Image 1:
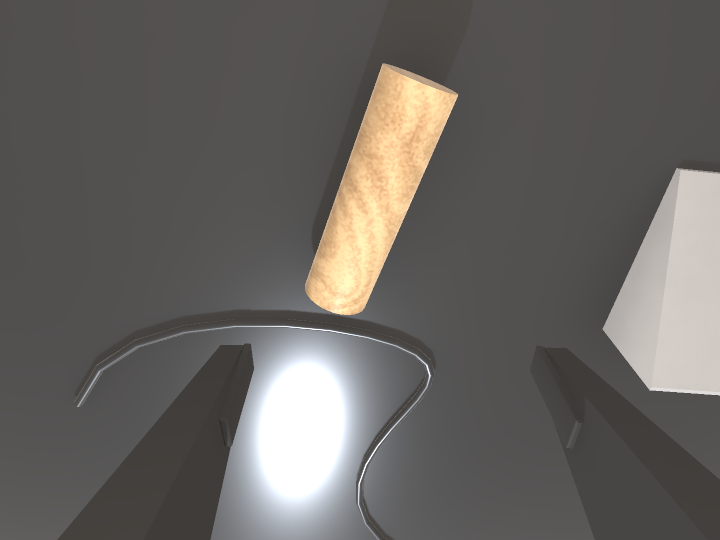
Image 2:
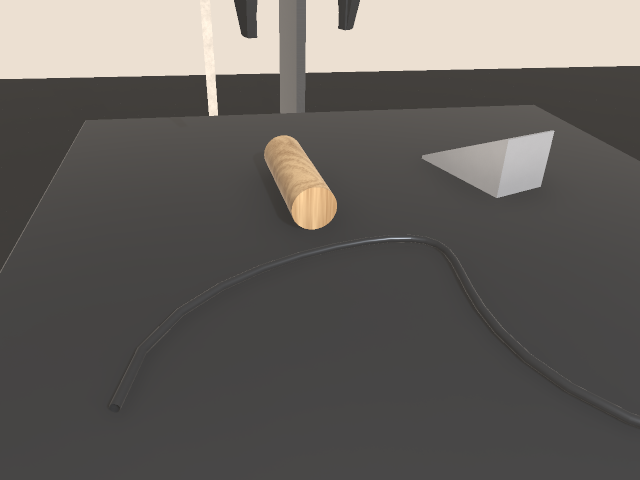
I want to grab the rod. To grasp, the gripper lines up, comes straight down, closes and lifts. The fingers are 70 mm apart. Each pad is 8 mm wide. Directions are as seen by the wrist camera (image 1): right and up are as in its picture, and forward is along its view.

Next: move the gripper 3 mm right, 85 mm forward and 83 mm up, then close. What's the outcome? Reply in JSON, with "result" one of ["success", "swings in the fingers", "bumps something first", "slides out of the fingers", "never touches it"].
{"result": "success"}

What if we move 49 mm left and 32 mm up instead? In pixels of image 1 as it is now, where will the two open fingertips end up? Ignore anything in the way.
[56, 228] and [337, 231]

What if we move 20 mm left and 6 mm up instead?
[173, 332] and [453, 335]

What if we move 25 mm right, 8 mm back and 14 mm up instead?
[354, 300] and [653, 303]

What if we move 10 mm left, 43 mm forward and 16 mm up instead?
[253, 285] and [455, 287]

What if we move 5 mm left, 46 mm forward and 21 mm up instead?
[270, 271] and [469, 273]

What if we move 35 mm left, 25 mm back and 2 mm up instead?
[40, 369] and [402, 372]

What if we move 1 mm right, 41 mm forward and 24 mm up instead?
[284, 261] and [489, 263]
